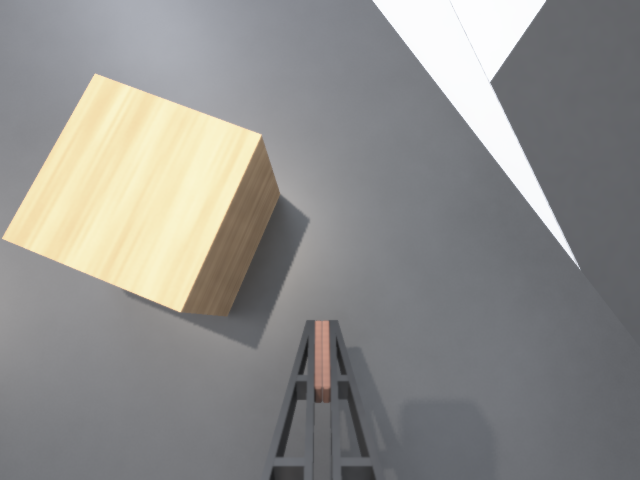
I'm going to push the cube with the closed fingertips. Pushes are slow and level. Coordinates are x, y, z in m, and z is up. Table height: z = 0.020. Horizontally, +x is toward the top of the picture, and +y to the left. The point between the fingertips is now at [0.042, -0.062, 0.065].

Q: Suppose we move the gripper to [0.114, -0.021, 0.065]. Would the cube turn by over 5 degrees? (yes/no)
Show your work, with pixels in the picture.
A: The push goes from [322, 328] to [211, 131].
In the picture, it goes mostly up.
The center of mass is at [170, 211]. Projected to the push's height, it's at [156, 201].
The push's line passes right of the center of mass.
Pushing up, right of the center of mass, turns it counterclockwise.
Answer: yes

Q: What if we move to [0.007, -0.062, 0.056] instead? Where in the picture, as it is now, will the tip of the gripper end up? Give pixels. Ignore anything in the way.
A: [322, 429]

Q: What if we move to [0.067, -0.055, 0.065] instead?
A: [301, 253]

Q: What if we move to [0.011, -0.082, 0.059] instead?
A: [379, 422]
